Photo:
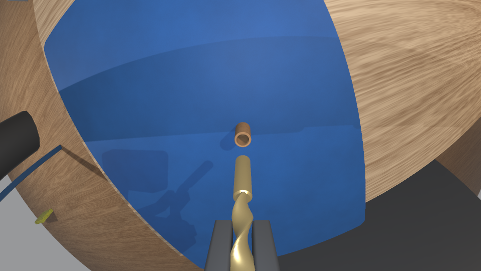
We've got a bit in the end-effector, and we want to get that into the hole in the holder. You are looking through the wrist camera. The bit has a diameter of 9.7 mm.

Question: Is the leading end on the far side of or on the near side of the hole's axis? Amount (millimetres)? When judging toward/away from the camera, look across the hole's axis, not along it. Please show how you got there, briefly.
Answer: Leading end at [242, 160], hole at [242, 140]
Gap along the axis ≈ 27.4 mm
Pushed straight in, it lands at [242, 142]
Its miss has a component of 2.6 px to the far side
Scale that way ≈ 1.14 px/mm
Offset = 2.6 / 1.14 = 2.3 mm
Answer: Far side, 2.3 mm
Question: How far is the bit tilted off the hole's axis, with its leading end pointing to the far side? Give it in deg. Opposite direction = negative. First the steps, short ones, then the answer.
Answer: If it were straight, the bit would be seen about 32° from end-on
It's seen about 32° from end-on
Its rear end leans 32 - 32 = 0°
Answer: 0
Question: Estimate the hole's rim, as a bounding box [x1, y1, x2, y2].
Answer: [236, 134, 249, 145]
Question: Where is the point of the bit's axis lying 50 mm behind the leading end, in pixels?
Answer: [242, 219]
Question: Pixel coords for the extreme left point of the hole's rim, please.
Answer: [236, 139]
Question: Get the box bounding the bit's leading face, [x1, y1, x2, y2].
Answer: [237, 155, 248, 165]
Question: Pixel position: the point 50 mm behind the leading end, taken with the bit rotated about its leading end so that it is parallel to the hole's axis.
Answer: [242, 219]
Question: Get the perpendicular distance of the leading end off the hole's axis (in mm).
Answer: 2.3 mm
